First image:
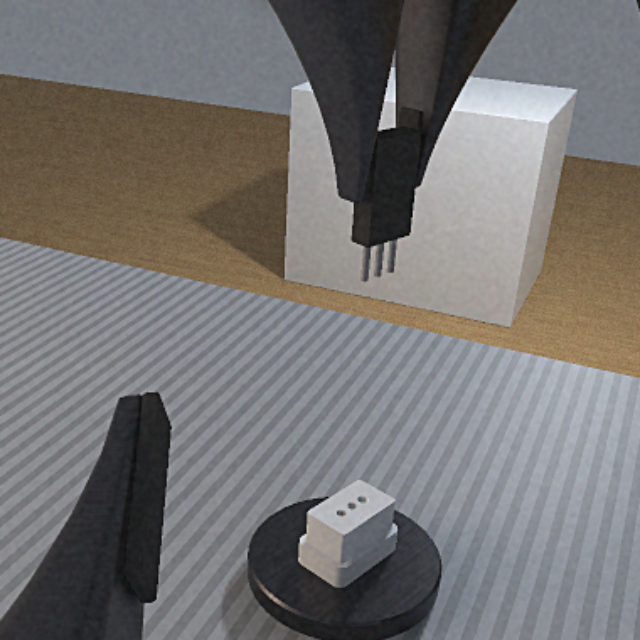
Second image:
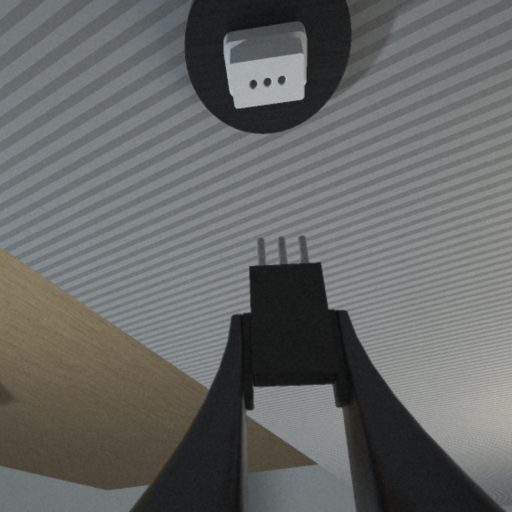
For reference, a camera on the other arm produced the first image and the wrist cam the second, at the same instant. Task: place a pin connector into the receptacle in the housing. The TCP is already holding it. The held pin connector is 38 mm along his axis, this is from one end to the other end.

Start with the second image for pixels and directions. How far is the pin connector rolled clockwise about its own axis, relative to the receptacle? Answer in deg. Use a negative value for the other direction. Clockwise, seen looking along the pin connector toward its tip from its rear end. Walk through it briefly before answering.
Across its tip, its midline runs from x=257, y=240 to x=305, y=238
Matched to the receptacle, that would run from x=257, y=241 to x=305, y=236
So it's rolled about 4° clockwise
=> 4
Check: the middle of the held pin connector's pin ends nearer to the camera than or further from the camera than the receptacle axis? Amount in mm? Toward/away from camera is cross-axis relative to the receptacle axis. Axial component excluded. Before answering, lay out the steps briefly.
The second image: tip at x=281, y=239, receptacle at x=267, y=82
The first image: tip at x=377, y=275, receptacle at x=352, y=505
Let g be the gap along the axis, d the offset away from the second image's camera, and s the offset to the right in the second image
s ≈ -0.2 mm
In the second image it looks 33.5 mm out along the axis: 0.44 g + 0.9 d = 33.5
In the first image it looks 61.8 mm out along the axis: 0.8 g + 0.35 d - 0.49 s = 61.8
Solving: g = 77.4 mm, d = -0.6 mm
=> 0.6 mm nearer
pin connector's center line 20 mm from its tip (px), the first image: x=384, y=202
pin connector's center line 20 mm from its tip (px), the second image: x=287, y=305
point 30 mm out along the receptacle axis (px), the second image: x=272, y=131
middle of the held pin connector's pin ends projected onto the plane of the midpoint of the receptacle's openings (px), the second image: x=267, y=79
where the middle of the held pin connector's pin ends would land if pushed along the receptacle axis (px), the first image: x=354, y=507
